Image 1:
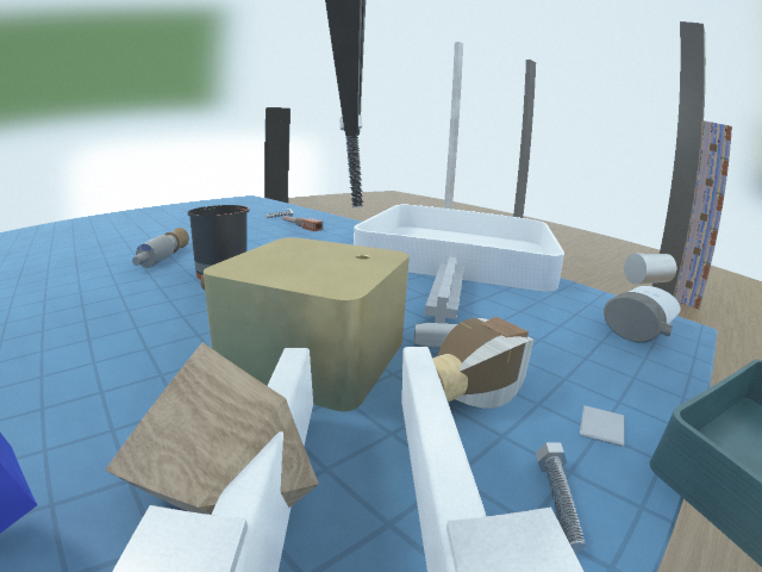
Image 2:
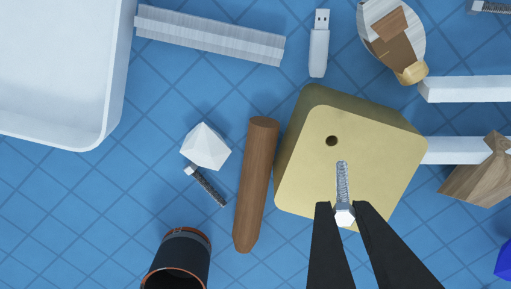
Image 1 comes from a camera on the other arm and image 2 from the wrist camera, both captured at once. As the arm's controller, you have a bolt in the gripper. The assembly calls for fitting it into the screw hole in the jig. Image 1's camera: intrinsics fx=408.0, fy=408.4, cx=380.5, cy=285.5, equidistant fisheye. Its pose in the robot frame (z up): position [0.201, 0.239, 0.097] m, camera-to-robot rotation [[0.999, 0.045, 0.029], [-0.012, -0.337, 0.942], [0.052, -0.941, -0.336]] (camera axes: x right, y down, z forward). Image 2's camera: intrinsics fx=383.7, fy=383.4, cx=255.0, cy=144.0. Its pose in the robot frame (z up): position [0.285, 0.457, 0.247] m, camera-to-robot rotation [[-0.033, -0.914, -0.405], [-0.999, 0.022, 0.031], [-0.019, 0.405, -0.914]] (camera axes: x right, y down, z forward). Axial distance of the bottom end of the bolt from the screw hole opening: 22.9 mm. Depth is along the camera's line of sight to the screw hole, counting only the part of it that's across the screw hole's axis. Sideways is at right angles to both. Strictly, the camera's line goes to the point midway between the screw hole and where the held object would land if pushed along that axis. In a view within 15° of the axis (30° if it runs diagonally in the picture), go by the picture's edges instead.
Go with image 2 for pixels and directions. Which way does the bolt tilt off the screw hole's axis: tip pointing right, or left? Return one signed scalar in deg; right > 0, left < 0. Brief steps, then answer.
Tip at [341, 164]
30 mm back along its center line: [342, 201]
If it were straight, that would be at [354, 194]
The difference has a component of 13.0 px left
At about 2.27 px/mm, that's 13.0 / 2.27 = 5.7 mm
Its rear end leans asin(5.7 / 30) = 11° that way, so its tip points right
Answer: 11

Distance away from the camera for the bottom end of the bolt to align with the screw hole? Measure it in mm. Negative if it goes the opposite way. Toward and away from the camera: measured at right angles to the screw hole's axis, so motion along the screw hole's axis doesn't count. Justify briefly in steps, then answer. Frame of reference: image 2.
Image 2: tip at [341, 164], screw hole at [331, 141]
Image 1: tip at [357, 207], screw hole at [362, 256]
Let g be the gap along the axis, d the offset away from image 2's camera, and s the offset to the right in image 2
s ≈ 0.1 mm
In image 2 it looks 12.8 mm out along the axis: 0.43 g + 0.9 d = 12.8
In image 1 it looks 21.7 mm out along the axis: 0.96 g - 0.1 d - 0.25 s = 21.7
Solving: g = 23.0 mm, d = 3.2 mm
Answer: -3.2

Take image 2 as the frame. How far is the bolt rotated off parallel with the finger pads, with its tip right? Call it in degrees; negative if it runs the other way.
10

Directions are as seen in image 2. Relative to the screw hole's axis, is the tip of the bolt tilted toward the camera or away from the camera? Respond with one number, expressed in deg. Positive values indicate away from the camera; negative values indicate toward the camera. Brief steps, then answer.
Tip at [341, 164]
30 mm back along its center line: [342, 201]
If it were straight, that would be at [354, 194]
The difference has a component of 3.5 px away from the camera
At about 1.9 px/mm, that's 3.5 / 1.9 = 1.8 mm
Its rear end leans asin(1.8 / 30) = 3° that way, so its tip points toward the camera
Answer: -3
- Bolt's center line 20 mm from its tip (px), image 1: [354, 163]
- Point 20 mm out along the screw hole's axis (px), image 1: [364, 213]
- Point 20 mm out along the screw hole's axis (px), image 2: [338, 156]
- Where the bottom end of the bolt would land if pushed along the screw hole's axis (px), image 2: [334, 146]
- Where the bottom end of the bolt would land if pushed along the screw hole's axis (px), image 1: [356, 257]
